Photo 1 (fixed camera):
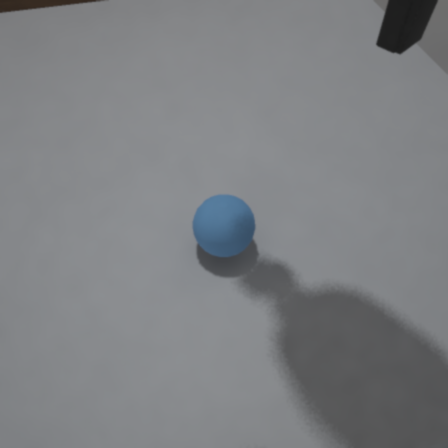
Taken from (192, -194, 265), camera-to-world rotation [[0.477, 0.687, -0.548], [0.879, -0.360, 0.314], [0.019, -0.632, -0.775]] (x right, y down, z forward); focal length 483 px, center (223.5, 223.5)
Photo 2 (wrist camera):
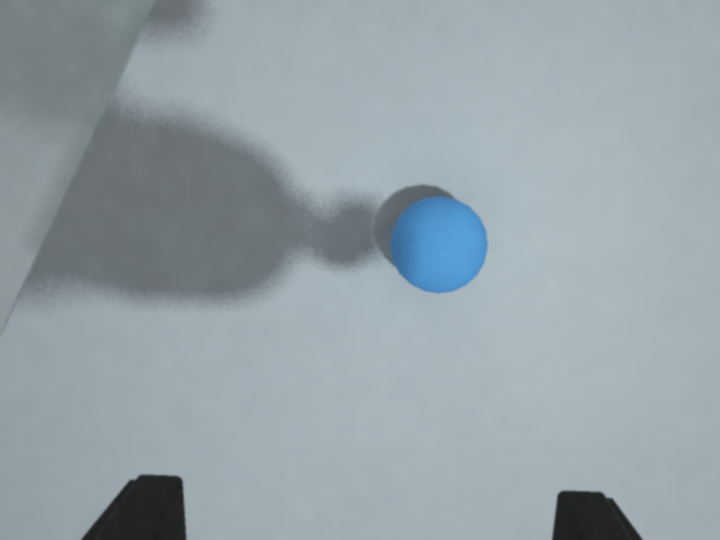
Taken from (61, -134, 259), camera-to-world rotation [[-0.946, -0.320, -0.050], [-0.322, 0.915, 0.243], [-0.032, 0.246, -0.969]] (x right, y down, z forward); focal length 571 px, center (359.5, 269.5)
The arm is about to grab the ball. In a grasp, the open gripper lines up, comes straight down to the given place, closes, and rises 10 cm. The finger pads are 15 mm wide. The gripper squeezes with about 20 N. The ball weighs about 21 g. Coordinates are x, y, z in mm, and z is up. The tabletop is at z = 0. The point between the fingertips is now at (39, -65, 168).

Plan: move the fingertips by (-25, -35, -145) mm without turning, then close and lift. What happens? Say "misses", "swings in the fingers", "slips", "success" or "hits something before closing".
success

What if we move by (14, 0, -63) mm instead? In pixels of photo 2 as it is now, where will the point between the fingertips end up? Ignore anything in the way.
(324, 364)

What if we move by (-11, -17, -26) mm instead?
(442, 398)

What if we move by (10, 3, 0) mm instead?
(311, 523)

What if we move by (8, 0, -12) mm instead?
(329, 473)

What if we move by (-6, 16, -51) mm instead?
(371, 453)
